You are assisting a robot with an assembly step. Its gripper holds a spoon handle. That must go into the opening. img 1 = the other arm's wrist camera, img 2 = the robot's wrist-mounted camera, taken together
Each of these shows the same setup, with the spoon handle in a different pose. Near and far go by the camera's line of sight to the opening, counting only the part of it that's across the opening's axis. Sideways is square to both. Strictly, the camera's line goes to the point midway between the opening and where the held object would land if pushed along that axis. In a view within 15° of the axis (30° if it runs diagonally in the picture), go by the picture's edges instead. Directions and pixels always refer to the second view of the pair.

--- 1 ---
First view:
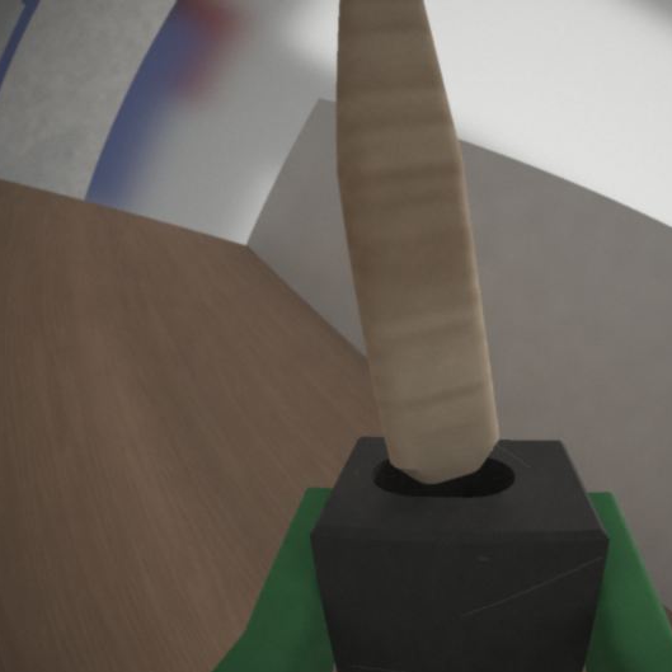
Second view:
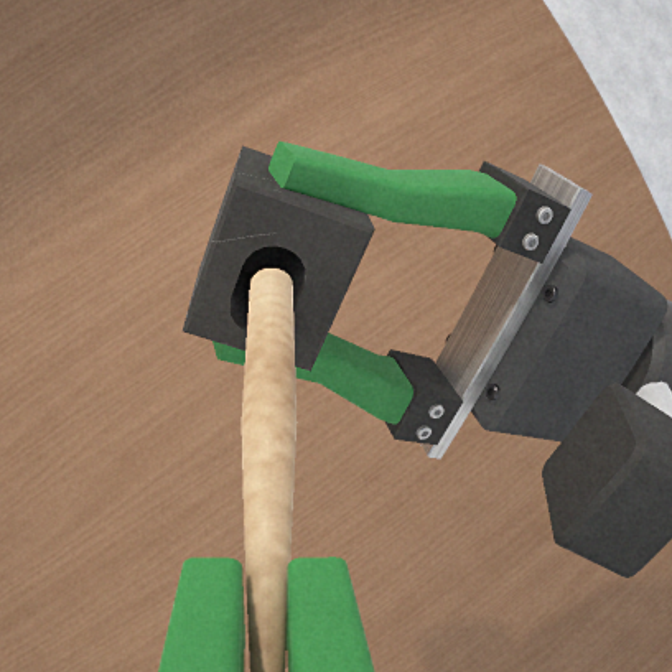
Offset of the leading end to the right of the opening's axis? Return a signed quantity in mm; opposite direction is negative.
1.0

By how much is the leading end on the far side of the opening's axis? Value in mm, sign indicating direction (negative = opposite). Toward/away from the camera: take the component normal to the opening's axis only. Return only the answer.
-0.7

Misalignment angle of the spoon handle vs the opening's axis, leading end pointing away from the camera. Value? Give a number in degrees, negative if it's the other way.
-10
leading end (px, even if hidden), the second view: (271, 291)
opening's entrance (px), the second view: (267, 292)
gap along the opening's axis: 1.0 mm

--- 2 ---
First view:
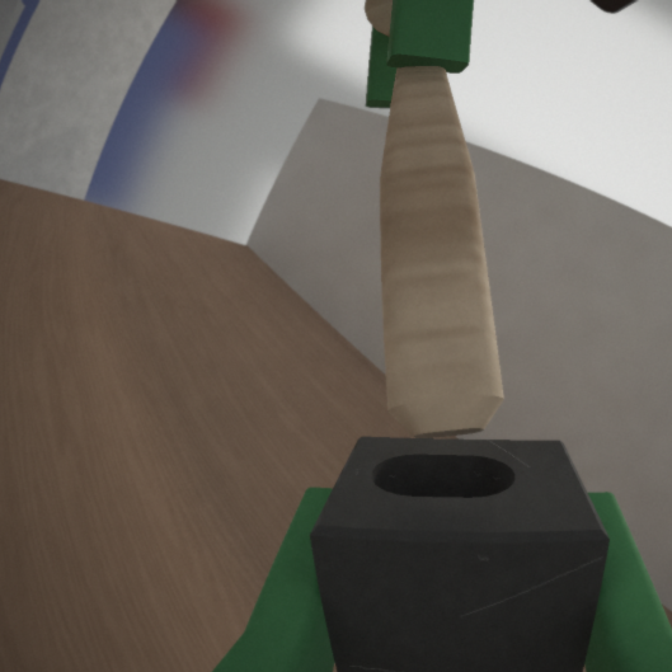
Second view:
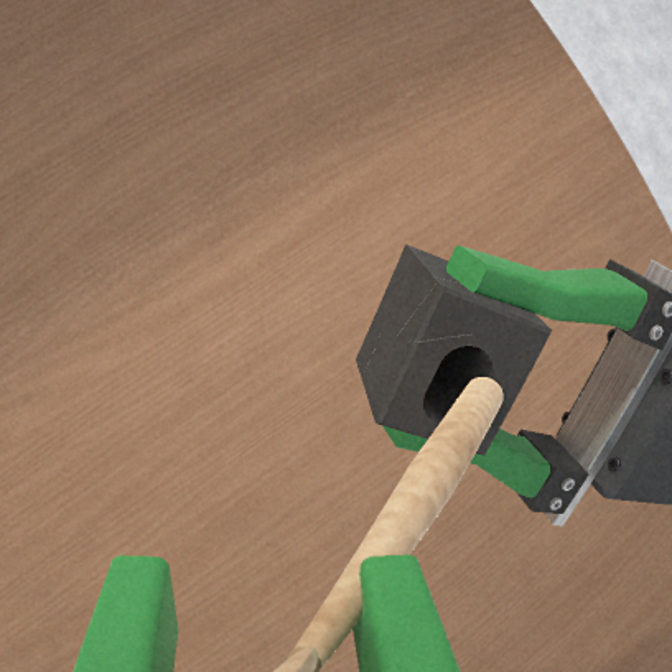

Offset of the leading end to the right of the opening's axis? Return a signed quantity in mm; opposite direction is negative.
2.5

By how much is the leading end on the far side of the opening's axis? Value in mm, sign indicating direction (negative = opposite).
2.0

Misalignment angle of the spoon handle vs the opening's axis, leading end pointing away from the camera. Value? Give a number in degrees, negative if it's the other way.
22
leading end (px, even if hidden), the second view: (479, 402)
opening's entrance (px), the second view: (458, 386)
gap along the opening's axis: 8.1 mm

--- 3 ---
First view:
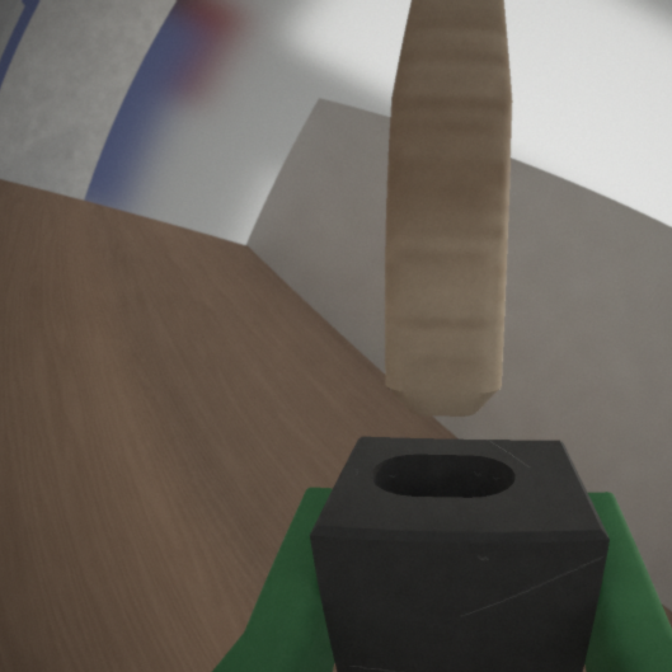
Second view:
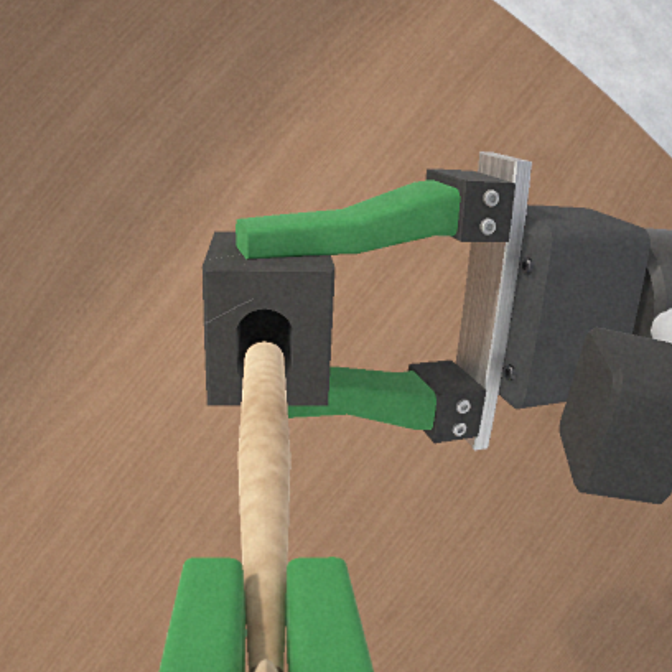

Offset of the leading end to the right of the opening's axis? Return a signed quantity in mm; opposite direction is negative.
0.0

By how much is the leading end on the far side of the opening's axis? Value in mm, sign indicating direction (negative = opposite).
0.0

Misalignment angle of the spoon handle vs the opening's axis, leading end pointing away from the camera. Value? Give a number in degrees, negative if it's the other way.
0
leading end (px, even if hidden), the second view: (264, 368)
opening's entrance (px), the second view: (264, 350)
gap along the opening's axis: 10.6 mm

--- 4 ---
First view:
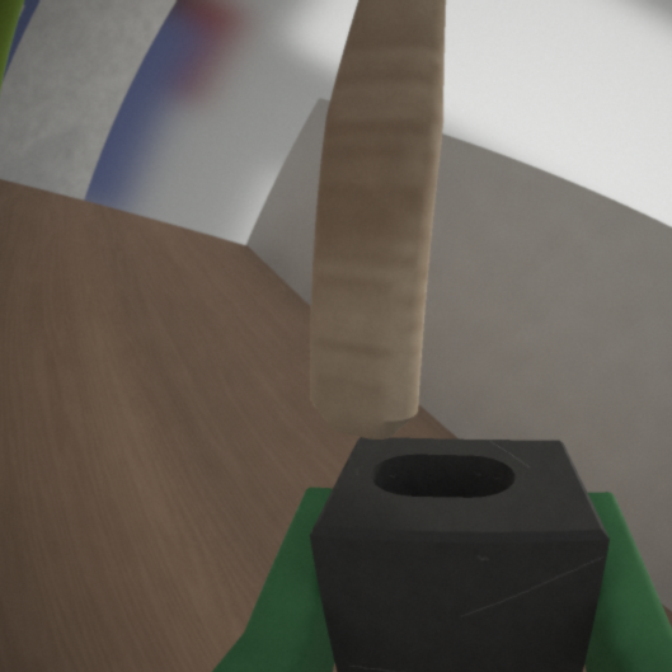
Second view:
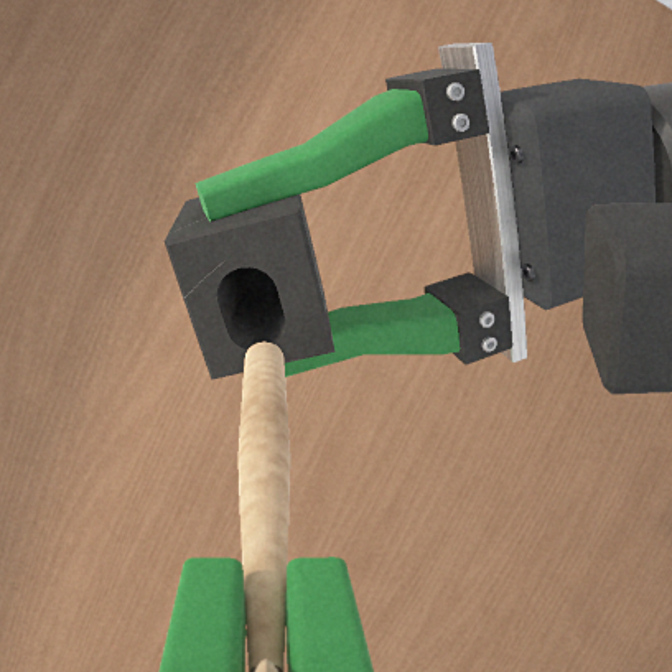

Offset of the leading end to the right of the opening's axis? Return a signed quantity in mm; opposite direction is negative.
3.7

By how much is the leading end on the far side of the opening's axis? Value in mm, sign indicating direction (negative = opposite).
11.7

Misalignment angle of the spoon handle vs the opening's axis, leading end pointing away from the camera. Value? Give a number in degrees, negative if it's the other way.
4
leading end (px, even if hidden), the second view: (264, 368)
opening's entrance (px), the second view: (251, 310)
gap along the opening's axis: 7.2 mm

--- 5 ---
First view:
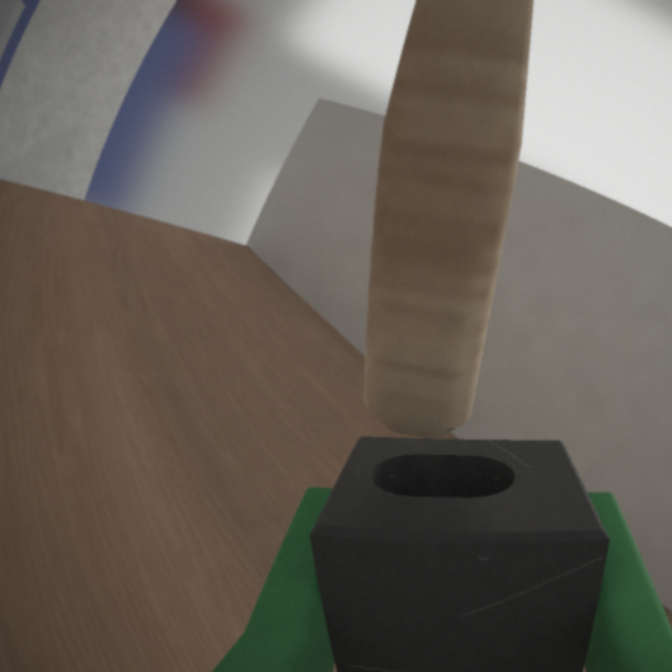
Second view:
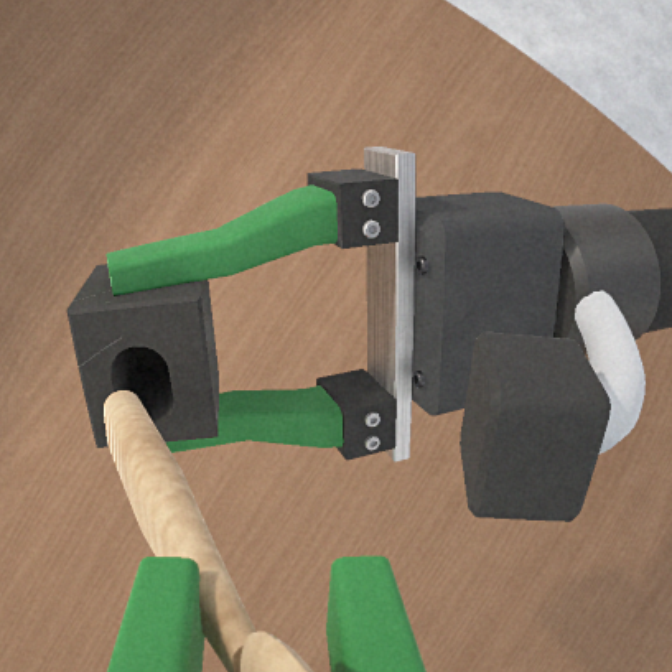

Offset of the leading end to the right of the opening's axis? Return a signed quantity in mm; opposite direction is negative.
-3.0

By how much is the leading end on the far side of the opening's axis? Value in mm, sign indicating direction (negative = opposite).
6.3

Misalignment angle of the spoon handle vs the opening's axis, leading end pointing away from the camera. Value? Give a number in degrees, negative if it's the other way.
14
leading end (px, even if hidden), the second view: (121, 418)
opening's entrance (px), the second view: (142, 388)
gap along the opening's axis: 6.1 mm
